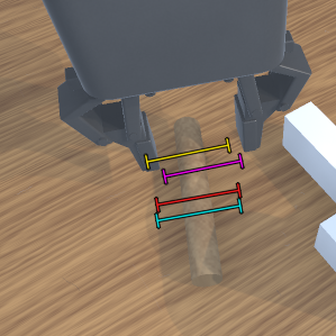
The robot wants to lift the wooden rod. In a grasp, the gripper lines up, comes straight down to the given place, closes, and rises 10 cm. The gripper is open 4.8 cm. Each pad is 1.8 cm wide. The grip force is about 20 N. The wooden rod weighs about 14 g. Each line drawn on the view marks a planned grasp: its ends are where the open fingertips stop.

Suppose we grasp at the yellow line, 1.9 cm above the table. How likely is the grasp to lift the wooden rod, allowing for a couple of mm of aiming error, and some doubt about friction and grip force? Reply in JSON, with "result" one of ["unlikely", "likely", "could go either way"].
{"result": "unlikely"}
